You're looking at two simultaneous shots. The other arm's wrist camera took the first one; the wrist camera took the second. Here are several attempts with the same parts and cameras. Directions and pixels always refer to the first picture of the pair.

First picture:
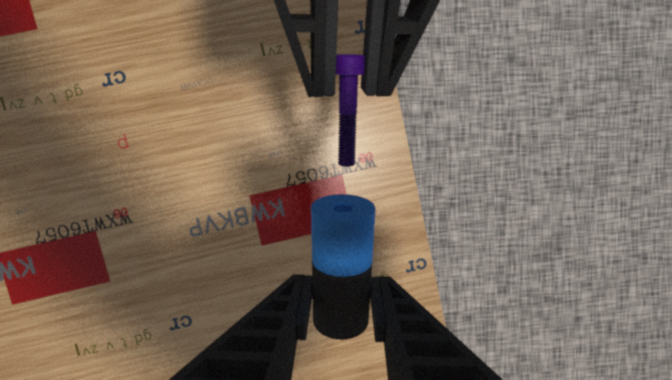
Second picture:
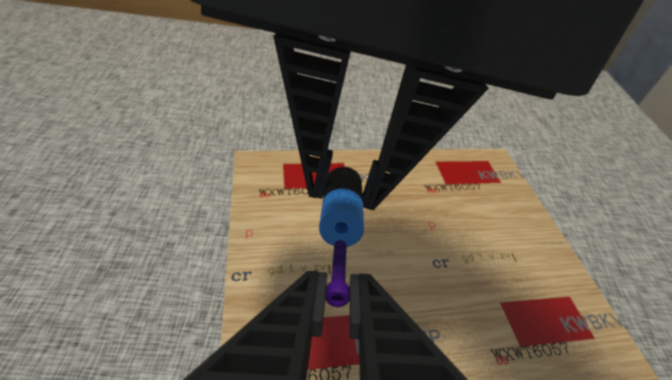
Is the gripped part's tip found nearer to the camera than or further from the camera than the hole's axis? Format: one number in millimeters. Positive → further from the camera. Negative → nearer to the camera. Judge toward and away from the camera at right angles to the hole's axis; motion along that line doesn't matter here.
-1.8
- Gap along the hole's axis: 11.2 mm

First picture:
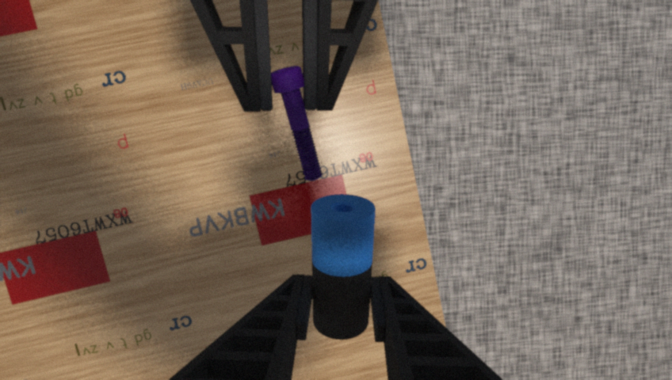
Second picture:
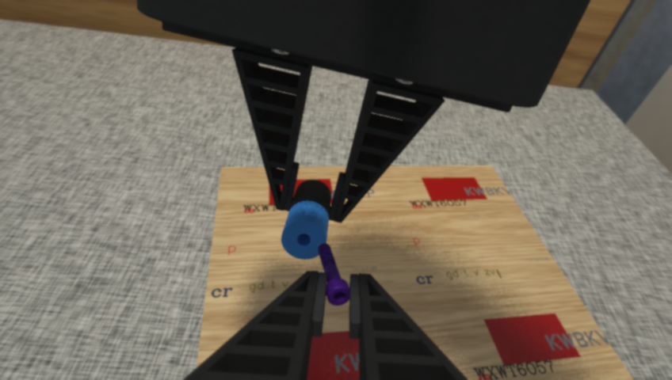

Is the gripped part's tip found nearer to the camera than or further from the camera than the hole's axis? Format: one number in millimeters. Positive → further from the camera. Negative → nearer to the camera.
-4.8
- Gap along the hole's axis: 9.3 mm
